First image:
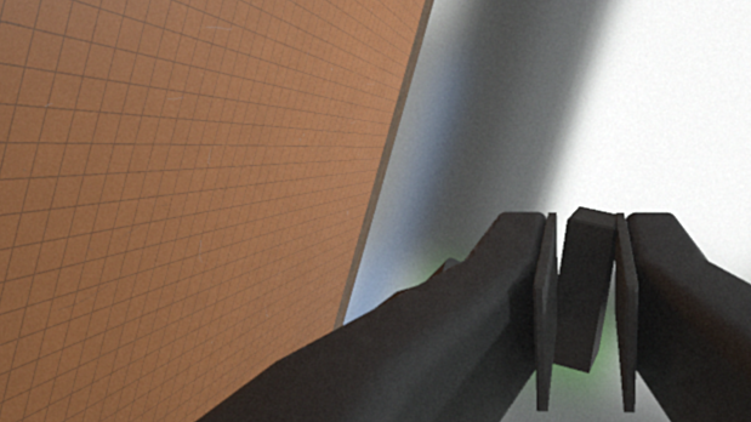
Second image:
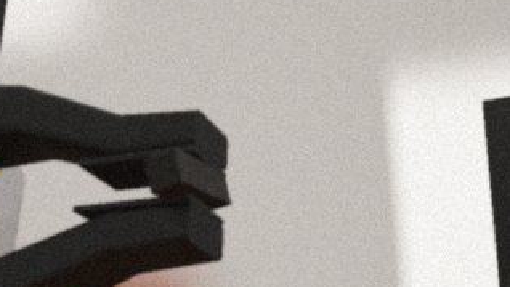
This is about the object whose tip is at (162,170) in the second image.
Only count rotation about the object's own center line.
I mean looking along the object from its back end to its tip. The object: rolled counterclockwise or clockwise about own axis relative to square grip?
Clockwise
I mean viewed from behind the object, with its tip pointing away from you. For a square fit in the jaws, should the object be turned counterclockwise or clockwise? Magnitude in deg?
13° counterclockwise
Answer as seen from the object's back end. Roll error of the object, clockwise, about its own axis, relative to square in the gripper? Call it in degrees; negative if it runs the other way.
13
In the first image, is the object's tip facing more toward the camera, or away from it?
Away
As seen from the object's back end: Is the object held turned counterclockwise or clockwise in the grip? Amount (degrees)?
13° clockwise
